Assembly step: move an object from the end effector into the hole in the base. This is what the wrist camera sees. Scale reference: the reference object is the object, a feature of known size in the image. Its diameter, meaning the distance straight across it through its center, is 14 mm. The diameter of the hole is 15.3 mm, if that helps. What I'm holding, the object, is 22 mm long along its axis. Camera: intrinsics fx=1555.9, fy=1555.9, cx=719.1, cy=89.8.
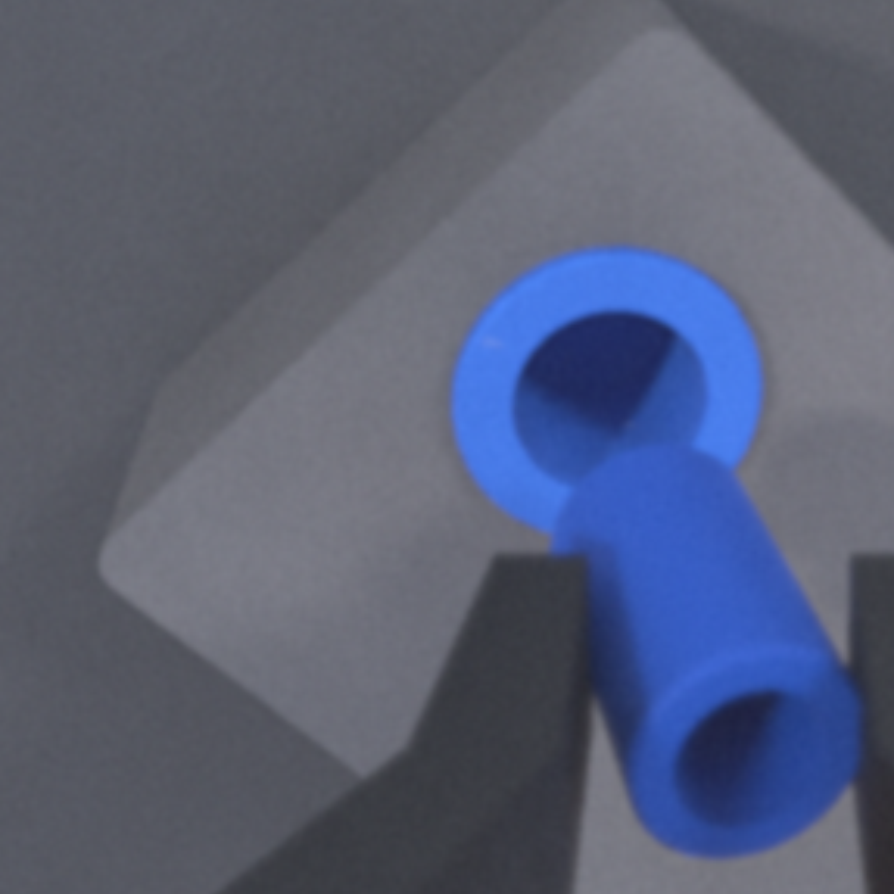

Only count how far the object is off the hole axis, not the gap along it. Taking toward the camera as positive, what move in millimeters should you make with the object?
3 mm
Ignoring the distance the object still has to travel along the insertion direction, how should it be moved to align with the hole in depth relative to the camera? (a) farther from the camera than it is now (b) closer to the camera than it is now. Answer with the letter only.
b
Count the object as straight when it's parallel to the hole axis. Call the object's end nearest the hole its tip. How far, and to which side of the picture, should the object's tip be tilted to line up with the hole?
4.6° to the right
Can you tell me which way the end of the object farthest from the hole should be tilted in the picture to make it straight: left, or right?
Left
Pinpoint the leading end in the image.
(652, 536)
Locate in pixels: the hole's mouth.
(611, 402)
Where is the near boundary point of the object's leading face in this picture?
(627, 451)
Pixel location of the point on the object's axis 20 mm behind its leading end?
(740, 733)
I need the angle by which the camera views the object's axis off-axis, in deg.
36.2°
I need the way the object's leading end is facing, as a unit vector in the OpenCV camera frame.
[-0.29, -0.29, 0.91]
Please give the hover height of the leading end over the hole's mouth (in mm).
16 mm
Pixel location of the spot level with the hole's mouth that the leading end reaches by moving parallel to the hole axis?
(621, 432)
